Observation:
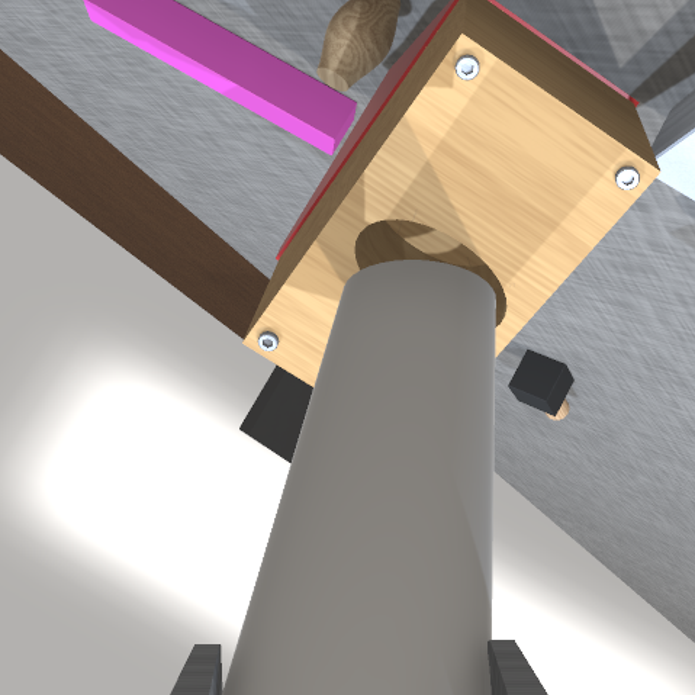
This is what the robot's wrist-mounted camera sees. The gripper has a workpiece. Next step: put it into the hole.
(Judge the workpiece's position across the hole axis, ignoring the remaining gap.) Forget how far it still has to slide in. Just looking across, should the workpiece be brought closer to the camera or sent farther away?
closer

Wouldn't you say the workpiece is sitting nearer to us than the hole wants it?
No

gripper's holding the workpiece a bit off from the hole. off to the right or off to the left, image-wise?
to the left

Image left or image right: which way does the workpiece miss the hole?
Image left

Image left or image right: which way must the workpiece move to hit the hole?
Image right

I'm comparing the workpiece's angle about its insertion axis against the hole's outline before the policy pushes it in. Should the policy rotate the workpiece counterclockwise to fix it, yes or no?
No.
